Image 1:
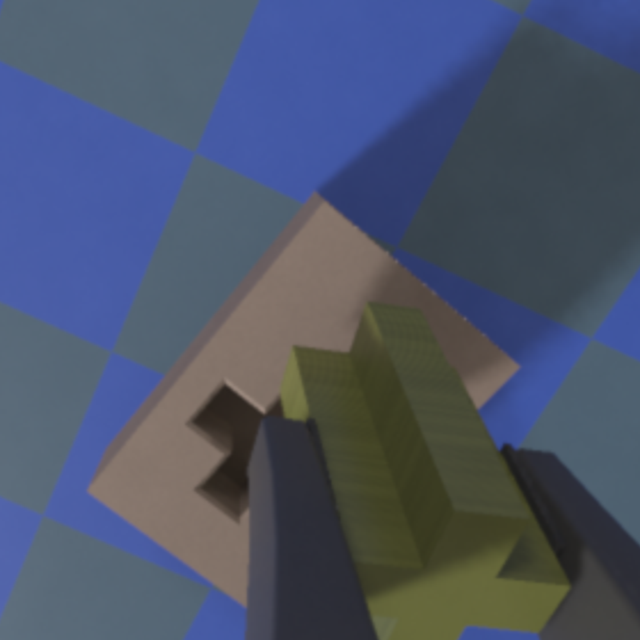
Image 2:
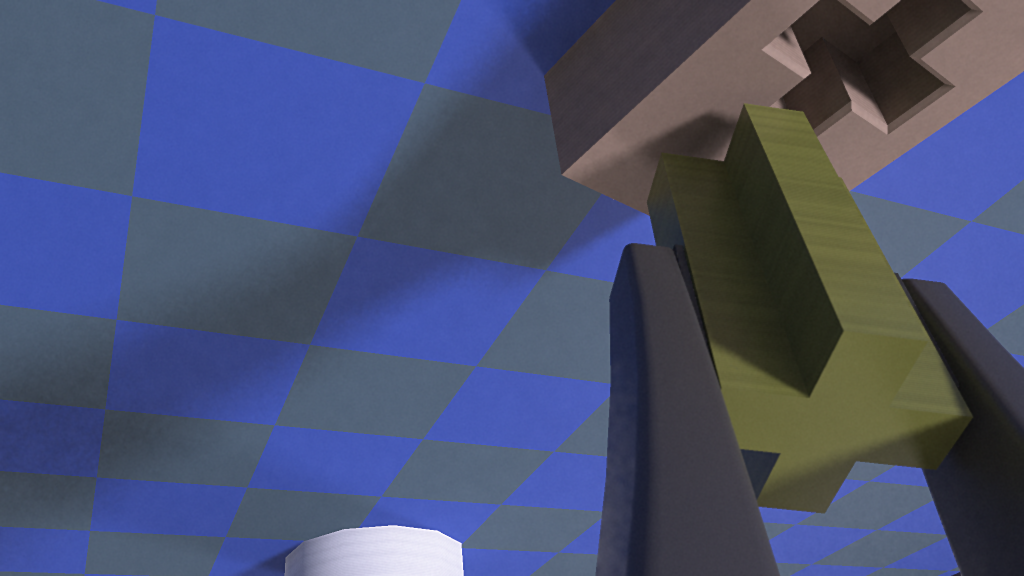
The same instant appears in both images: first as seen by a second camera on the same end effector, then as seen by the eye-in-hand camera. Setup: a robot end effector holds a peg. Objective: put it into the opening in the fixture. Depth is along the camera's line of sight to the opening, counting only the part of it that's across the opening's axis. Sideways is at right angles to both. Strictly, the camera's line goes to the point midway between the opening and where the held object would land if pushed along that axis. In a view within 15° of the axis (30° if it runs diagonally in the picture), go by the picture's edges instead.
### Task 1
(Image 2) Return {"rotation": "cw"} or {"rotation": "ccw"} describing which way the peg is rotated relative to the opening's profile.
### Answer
{"rotation": "ccw"}

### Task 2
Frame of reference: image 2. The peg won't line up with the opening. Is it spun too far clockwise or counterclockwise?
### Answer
It's spun 28° too far counterclockwise.

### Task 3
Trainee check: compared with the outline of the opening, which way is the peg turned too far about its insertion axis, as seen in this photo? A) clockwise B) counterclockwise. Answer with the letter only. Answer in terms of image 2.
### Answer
B

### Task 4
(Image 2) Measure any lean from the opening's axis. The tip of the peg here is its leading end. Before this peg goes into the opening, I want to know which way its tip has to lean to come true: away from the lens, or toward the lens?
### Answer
Toward the lens

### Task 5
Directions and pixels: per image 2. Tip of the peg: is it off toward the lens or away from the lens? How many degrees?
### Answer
Away from the lens, 17°

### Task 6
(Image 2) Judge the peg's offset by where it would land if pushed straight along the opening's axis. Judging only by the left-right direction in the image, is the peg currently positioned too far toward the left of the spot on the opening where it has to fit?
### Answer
Yes

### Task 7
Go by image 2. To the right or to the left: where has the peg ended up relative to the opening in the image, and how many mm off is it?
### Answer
To the left, 19 mm

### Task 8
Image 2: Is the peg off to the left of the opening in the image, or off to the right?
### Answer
It's off to the left.

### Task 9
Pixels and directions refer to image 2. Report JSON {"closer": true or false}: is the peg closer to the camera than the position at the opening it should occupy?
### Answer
{"closer": false}

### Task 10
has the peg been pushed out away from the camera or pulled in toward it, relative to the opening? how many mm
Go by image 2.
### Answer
pushed out away from the camera, 6 mm

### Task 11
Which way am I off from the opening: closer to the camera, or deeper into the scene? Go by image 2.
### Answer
Deeper into the scene.
